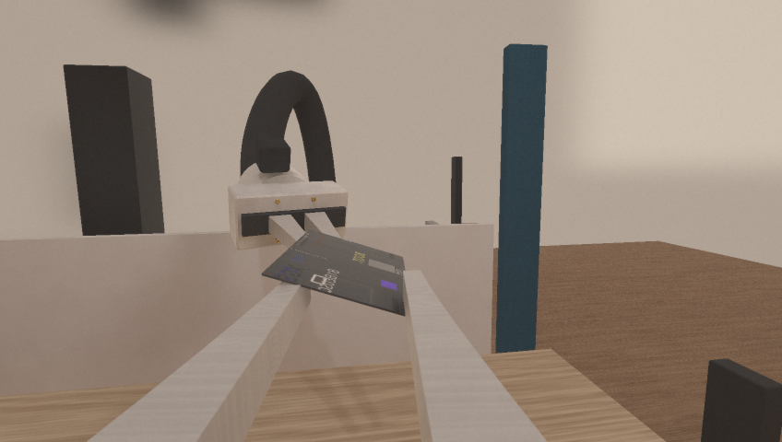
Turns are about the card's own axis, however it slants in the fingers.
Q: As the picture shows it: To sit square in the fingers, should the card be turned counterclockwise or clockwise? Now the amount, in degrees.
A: counterclockwise, 18°

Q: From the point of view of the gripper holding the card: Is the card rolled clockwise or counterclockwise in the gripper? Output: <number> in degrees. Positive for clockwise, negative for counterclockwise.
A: 18

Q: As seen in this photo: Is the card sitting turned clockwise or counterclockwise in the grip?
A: clockwise
